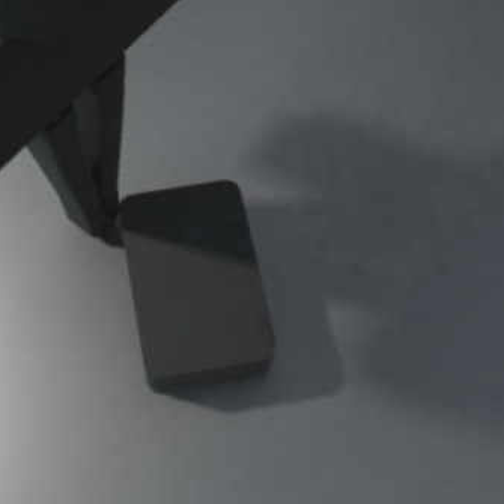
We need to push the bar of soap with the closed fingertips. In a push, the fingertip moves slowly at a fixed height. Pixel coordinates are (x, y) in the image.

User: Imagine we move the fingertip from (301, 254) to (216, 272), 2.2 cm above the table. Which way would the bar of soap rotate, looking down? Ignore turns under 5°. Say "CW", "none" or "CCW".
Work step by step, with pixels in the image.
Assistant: In the image, it goes mostly left.
The center of mass is at (194, 284). Projected to the push's height, it's at (194, 277).
The push's line passes through the center of mass.
Pushing left, through the center of mass, slides it with almost no turn.
Answer: none
